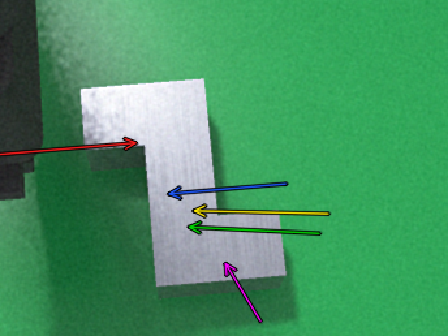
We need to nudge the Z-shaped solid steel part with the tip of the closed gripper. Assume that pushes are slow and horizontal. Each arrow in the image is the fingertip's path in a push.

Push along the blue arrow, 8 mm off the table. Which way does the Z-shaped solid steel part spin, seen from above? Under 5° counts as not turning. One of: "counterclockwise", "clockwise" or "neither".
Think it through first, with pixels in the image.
The push goes from (286, 183) to (169, 193).
In the image, it goes mostly left.
The center of mass is at (180, 189). Projected to the push's height, it's at (181, 193).
The push's line passes through the center of mass.
Pushing left, through the center of mass, slides it with almost no turn.
Answer: neither
